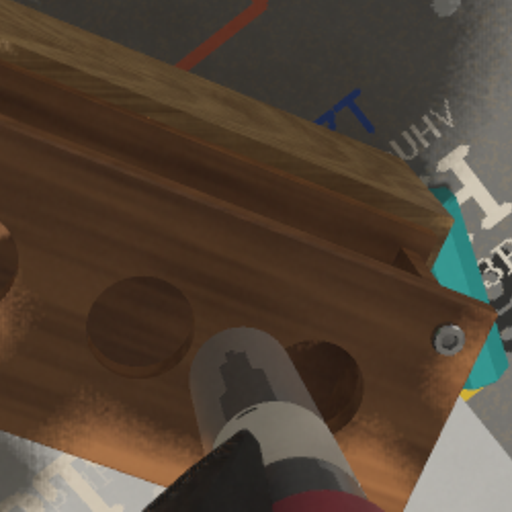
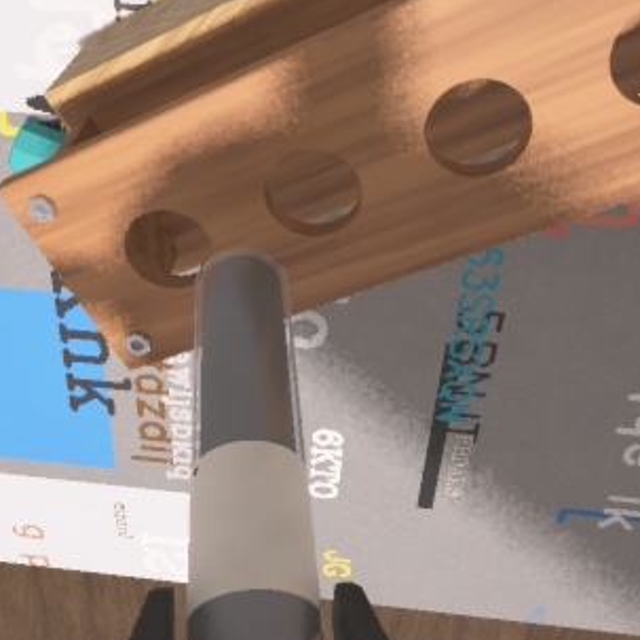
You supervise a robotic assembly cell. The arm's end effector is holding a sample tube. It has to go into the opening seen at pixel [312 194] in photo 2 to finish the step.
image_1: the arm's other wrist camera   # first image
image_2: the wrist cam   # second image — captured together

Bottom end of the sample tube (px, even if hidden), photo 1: (240, 377)
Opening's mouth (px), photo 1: (140, 327)
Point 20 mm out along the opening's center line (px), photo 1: (149, 397)
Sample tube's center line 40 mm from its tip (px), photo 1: (282, 487)
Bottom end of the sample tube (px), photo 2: (241, 279)
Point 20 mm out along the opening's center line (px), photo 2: (301, 269)
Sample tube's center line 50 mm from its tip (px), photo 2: (254, 610)
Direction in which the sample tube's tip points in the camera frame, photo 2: [-0.05, -0.65, 0.76]
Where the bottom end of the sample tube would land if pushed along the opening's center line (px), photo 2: (252, 236)
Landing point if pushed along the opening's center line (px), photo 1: (229, 338)
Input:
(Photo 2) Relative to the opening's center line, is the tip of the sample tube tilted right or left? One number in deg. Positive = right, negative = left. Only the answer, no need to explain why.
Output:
-10
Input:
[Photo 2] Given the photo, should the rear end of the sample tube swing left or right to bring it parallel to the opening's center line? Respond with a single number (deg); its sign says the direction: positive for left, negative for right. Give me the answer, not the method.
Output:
10
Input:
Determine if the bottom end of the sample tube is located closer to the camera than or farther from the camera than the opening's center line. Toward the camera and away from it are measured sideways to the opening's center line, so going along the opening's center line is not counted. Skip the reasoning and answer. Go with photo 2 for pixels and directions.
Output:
Farther
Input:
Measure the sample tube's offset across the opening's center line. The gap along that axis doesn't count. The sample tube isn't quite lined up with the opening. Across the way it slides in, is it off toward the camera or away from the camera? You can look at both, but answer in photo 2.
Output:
away
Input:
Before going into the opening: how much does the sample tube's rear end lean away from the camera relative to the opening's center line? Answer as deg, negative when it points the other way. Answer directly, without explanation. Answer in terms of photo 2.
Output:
4
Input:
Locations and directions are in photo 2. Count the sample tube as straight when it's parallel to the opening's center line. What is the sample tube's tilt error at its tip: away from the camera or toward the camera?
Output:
The tip is off by 4° toward the camera.
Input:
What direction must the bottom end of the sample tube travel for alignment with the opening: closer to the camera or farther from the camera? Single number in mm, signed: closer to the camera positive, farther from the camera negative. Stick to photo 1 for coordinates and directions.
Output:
4
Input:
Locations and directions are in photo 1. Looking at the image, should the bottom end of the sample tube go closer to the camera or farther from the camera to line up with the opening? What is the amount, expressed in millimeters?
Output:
Closer, 4 mm
